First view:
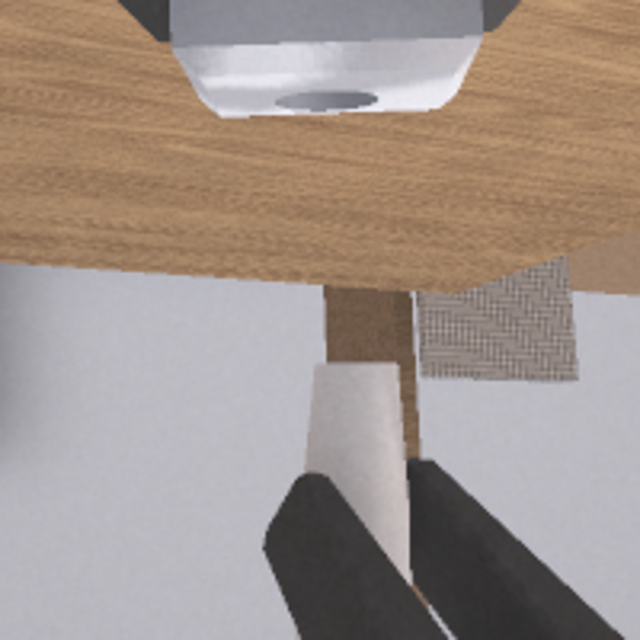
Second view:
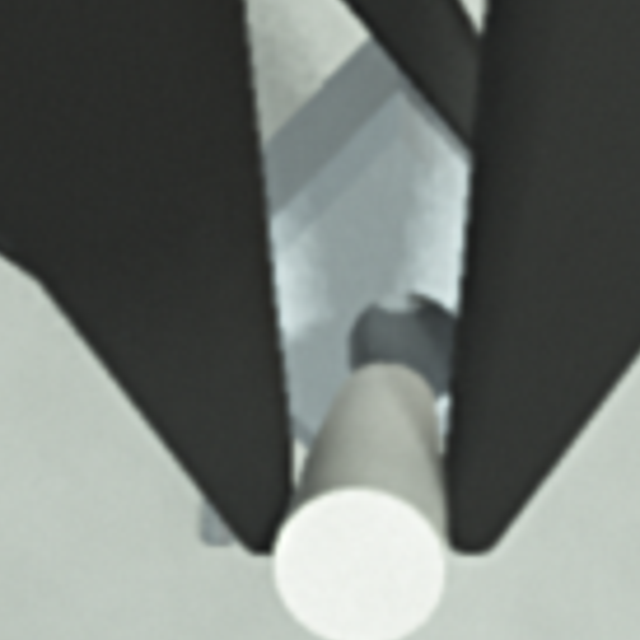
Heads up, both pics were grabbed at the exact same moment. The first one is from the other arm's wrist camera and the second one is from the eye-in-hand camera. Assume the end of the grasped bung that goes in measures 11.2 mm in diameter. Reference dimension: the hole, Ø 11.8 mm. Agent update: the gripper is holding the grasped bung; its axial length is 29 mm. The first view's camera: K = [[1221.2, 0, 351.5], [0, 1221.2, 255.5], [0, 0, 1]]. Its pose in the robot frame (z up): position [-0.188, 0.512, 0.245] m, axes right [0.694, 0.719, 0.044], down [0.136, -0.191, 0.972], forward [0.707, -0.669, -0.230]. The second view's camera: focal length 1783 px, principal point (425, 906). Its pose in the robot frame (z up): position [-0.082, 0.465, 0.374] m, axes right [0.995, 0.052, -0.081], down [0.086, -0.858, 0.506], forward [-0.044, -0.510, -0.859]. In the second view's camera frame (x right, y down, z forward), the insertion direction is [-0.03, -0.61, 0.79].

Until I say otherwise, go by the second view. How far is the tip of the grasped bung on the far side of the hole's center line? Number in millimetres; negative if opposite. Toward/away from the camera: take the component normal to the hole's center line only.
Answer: -5.6
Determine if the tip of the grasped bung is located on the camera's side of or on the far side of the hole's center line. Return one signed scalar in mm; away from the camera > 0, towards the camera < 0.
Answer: -5.6
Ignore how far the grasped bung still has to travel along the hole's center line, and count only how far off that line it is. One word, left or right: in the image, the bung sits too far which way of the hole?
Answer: left
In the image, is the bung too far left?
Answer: Yes
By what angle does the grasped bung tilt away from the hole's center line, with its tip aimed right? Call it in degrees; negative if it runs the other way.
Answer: +4
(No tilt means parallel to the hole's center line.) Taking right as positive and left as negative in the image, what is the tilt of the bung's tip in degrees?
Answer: 4°
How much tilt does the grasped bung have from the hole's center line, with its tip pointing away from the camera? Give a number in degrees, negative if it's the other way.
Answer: +1
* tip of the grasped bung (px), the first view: (356, 364)
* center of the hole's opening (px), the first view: (327, 101)
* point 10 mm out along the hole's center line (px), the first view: (330, 190)
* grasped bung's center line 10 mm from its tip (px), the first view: (355, 459)
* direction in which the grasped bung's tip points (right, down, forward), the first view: [0.01, -0.99, 0.12]
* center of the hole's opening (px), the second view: (407, 352)
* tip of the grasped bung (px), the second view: (385, 414)
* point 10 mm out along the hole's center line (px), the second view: (409, 391)
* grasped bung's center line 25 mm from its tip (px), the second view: (363, 548)
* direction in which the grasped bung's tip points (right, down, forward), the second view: [0.05, -0.60, 0.80]
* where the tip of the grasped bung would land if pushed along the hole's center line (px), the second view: (381, 295)
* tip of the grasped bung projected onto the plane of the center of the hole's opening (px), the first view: (345, 90)
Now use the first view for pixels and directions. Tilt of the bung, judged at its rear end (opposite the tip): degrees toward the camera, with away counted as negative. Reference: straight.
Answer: 3°
